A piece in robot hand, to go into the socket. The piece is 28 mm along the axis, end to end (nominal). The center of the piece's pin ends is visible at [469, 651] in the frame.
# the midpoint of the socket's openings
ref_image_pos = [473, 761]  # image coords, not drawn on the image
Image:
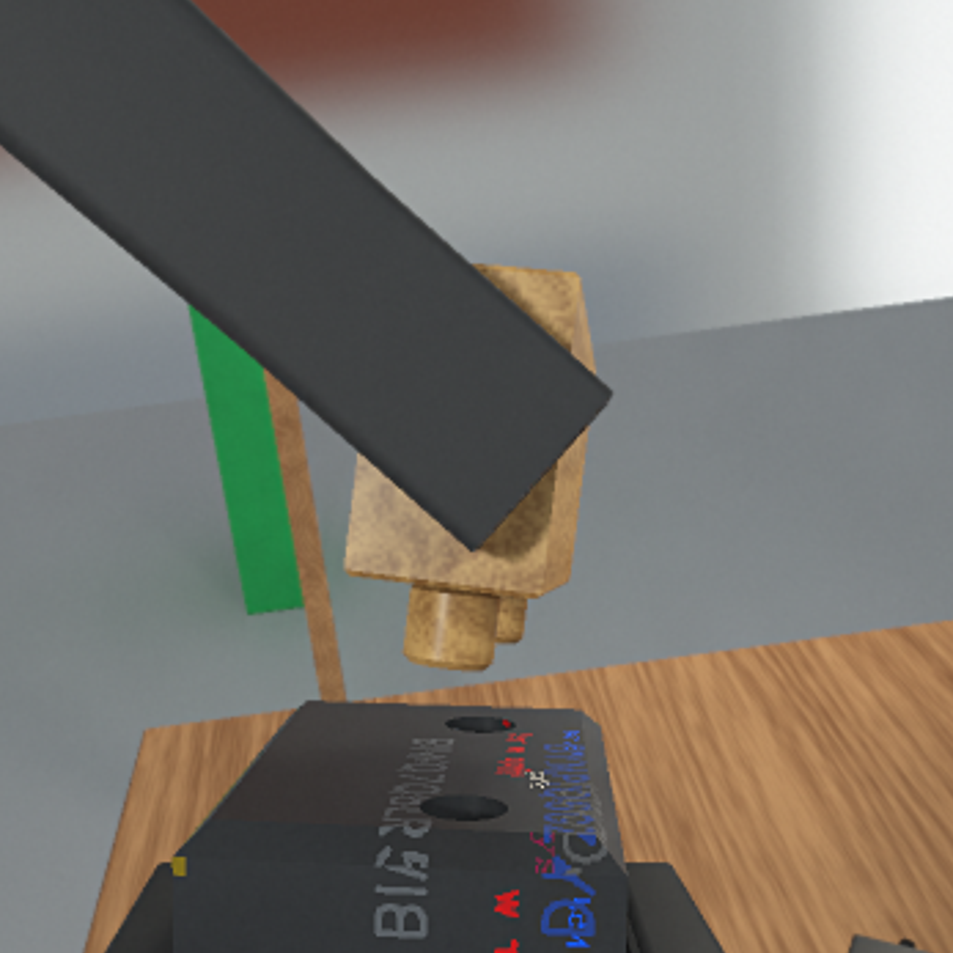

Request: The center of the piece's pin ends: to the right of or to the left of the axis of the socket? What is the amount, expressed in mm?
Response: Left, 0.5 mm
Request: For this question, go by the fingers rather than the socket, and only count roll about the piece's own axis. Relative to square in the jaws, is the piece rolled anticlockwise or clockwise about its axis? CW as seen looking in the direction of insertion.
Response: Clockwise
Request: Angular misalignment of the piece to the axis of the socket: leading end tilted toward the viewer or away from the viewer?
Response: Toward
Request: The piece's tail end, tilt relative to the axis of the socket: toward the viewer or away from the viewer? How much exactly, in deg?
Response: Away, 5 degrees
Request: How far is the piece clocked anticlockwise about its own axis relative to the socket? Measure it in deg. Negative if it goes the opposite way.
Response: -4
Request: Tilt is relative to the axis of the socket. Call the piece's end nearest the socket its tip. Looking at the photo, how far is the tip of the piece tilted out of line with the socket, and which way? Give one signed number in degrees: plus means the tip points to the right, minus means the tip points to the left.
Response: -6°
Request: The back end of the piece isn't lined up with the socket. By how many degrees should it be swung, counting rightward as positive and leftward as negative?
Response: -6°
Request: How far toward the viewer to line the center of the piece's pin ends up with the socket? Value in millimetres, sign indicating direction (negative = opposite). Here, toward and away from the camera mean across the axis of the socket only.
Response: -8.9
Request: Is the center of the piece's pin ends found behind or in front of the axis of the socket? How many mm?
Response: In front, 8.9 mm
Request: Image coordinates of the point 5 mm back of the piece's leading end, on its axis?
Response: [476, 593]
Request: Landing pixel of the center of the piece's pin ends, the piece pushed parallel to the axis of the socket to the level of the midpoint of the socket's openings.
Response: [467, 787]
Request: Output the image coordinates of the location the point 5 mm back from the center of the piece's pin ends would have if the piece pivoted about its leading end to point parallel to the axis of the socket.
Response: [470, 593]
